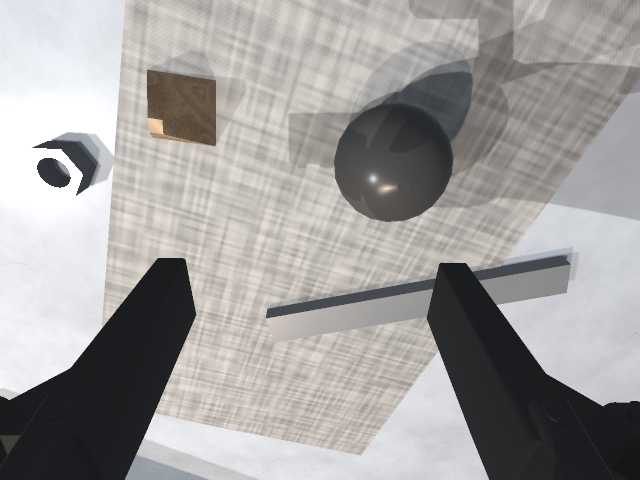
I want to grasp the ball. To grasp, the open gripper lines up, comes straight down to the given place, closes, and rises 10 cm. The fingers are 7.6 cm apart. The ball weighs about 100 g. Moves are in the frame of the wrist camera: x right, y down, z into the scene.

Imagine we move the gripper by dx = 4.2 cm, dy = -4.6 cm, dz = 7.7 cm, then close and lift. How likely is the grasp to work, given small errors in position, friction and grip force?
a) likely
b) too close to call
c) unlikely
c

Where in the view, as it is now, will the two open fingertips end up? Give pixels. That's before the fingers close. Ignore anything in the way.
(323, 180) and (466, 183)

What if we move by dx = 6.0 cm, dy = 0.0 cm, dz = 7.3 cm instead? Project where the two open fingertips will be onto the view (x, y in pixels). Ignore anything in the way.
(358, 269) and (504, 271)

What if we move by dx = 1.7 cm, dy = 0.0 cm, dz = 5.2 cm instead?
(268, 273) and (433, 276)

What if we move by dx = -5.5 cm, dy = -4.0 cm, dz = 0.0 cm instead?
(17, 160) and (260, 166)

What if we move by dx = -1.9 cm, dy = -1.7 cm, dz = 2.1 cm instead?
(161, 236) and (365, 239)

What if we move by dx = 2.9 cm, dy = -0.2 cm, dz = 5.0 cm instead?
(294, 270) and (460, 272)

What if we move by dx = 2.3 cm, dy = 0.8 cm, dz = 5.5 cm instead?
(283, 288) and (444, 291)

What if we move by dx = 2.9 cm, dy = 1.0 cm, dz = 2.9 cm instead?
(290, 304) and (481, 307)

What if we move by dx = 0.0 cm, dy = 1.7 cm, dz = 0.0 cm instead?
(191, 341) and (432, 344)
